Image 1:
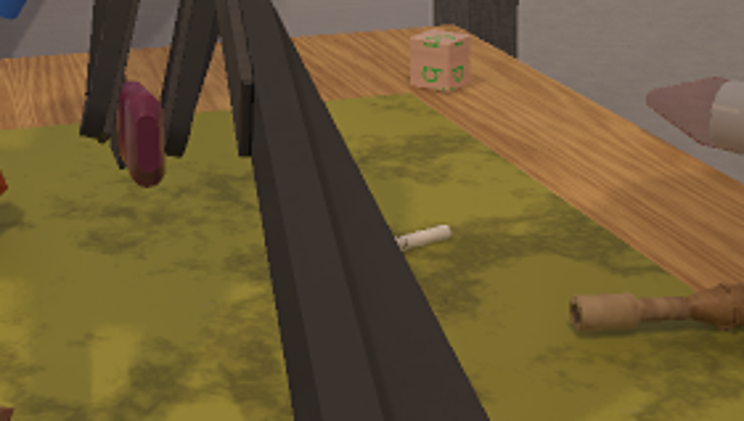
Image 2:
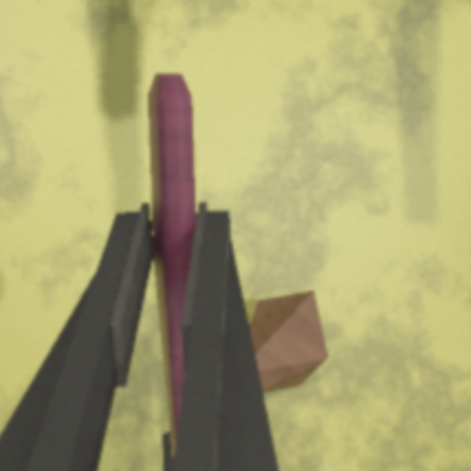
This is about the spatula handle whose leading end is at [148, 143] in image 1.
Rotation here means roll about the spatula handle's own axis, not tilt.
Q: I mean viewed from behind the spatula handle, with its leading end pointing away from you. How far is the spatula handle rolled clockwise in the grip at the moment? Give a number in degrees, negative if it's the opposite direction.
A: 16
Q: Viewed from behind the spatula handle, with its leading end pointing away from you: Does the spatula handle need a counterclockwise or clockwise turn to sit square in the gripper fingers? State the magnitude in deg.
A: Counterclockwise, 16°
